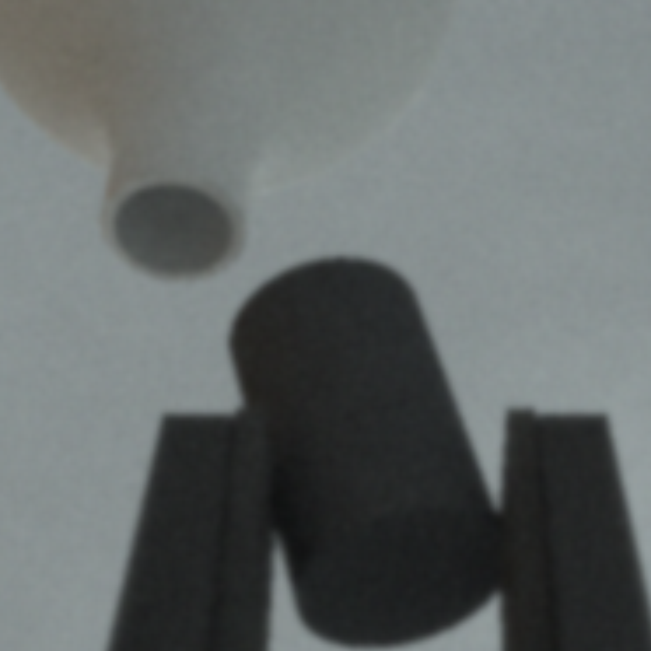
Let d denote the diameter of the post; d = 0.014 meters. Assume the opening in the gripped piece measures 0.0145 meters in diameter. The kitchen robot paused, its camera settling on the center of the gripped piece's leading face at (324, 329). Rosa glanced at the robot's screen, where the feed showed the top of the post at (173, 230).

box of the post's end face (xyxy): [100, 172, 246, 284]
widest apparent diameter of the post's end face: 148 px
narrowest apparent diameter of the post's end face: 110 px
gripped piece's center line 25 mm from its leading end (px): (391, 540)
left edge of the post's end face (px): (100, 223)
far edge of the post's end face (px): (171, 284)
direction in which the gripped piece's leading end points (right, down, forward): [-0.24, -0.74, 0.63]
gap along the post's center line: 12.9 mm
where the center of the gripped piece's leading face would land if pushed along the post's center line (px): (328, 235)
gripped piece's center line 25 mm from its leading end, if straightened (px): (316, 546)
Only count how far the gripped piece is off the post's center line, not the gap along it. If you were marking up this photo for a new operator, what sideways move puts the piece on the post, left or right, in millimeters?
Left, 14.7 mm
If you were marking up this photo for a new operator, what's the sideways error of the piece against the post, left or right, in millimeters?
Right, 14.7 mm
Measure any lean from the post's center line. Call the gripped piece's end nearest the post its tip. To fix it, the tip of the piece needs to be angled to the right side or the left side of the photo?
It needs to be angled to the right side.
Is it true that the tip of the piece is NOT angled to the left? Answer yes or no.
no
